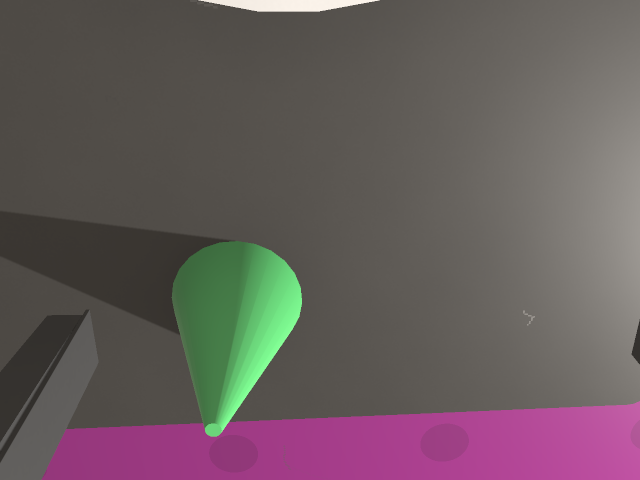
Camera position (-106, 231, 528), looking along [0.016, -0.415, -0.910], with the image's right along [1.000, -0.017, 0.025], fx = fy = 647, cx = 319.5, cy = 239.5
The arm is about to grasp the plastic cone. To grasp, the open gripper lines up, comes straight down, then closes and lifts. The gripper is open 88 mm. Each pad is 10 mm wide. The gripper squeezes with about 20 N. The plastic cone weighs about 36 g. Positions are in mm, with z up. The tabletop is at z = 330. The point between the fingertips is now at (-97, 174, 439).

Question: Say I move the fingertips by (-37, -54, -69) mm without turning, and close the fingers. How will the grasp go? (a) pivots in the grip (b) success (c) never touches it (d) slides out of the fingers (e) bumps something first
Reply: b

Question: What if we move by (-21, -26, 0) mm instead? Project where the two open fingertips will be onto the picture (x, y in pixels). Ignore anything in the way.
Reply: (0, 463) and (496, 454)
